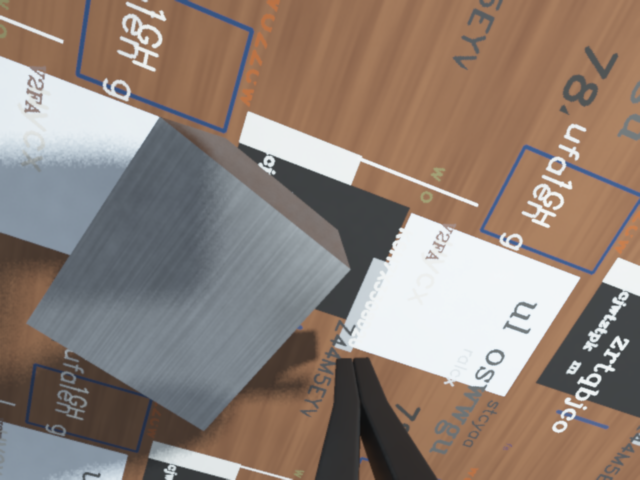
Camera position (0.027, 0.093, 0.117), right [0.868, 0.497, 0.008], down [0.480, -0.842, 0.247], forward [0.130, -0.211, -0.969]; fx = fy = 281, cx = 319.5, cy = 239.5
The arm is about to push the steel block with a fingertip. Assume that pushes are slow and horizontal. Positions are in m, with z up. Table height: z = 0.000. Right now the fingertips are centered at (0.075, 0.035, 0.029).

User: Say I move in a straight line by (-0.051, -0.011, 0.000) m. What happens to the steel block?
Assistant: It slides, and turns clockwise by about 25° (seen from above).

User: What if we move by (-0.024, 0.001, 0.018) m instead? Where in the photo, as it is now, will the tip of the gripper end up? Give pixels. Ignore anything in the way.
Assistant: (292, 383)

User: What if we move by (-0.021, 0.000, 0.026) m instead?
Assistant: (300, 412)

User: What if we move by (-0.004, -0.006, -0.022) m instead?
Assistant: (333, 347)

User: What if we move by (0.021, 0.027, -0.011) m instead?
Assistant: (428, 327)
